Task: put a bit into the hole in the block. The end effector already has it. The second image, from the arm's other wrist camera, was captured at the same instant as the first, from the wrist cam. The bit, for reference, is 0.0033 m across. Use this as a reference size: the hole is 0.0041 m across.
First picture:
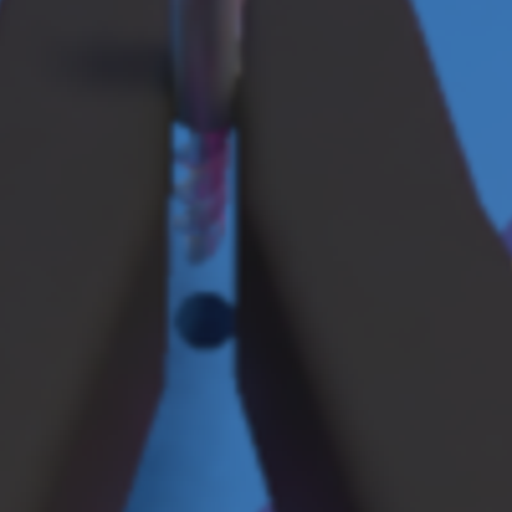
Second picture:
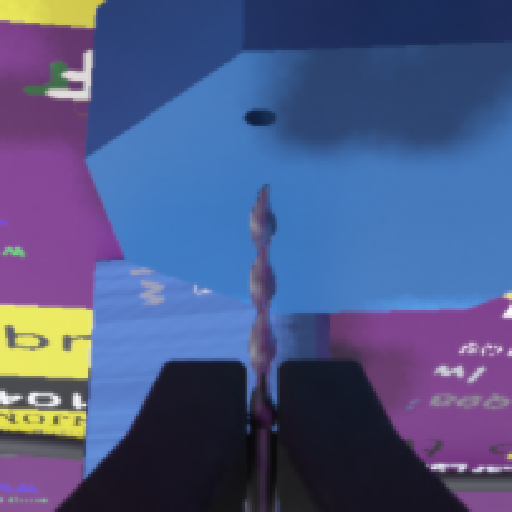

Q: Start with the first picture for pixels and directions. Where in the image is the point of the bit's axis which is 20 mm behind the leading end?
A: (201, 161)
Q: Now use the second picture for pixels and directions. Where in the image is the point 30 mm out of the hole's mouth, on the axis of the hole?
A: (259, 344)
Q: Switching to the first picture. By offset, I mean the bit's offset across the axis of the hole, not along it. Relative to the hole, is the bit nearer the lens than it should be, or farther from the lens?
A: Farther
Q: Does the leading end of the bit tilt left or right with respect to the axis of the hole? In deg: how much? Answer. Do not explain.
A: 0°
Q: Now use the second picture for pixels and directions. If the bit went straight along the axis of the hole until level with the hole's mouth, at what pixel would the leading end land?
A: (263, 128)
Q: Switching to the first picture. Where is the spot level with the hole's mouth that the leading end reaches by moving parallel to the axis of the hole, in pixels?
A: (198, 284)
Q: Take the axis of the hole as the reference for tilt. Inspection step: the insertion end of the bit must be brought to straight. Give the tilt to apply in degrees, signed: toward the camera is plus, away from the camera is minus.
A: 5°
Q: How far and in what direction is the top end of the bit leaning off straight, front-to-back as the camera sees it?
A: 5° toward the camera
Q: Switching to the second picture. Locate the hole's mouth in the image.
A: (260, 117)
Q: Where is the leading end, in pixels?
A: (263, 191)
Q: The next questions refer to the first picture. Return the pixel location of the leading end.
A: (199, 240)
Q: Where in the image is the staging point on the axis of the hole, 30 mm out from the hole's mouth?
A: (208, 163)
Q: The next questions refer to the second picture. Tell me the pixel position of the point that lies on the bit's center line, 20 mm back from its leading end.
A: (263, 337)
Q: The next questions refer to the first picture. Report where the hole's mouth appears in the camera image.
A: (205, 320)
